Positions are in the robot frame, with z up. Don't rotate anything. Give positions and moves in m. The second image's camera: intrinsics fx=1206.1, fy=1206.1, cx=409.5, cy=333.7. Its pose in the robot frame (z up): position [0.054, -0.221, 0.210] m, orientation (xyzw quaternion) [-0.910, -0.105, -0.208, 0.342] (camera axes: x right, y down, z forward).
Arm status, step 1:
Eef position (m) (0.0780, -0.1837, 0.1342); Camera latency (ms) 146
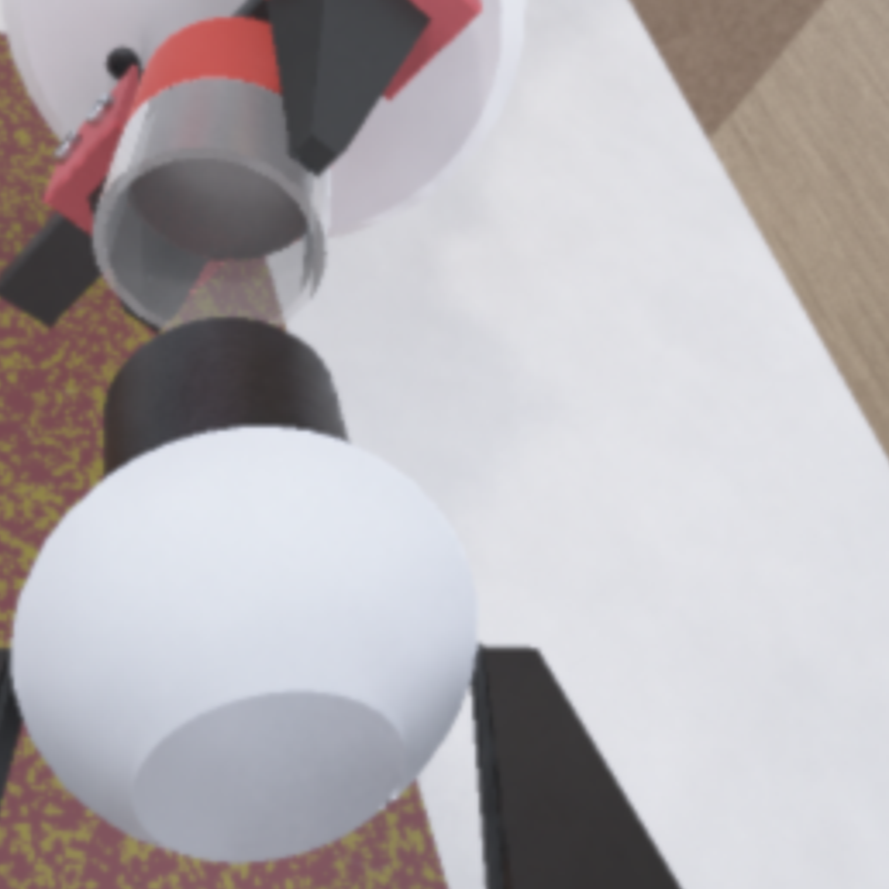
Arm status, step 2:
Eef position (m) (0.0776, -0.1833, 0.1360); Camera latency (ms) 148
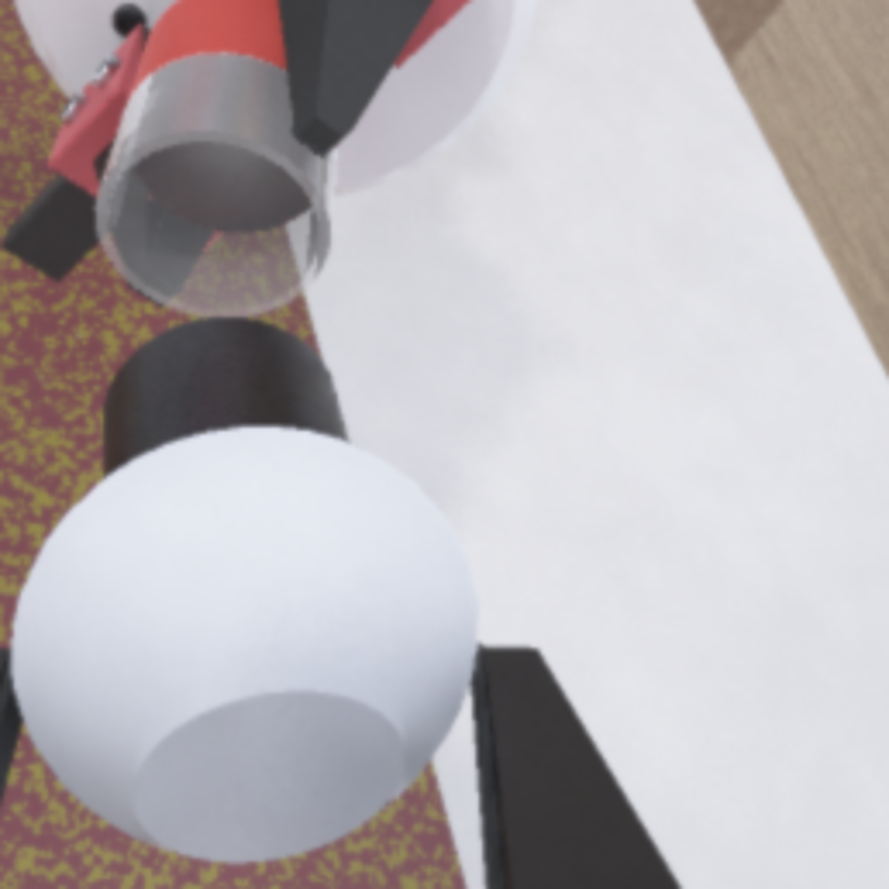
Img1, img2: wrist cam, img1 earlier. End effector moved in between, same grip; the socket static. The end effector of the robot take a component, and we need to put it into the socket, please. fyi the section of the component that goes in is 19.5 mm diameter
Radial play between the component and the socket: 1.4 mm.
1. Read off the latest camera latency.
148 ms
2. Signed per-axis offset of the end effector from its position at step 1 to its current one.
(-0.0004, 0.0004, 0.0018)
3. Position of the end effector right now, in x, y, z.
(0.0776, -0.1833, 0.1360)
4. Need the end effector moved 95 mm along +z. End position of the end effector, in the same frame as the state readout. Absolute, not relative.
(0.0776, -0.1833, 0.2310)
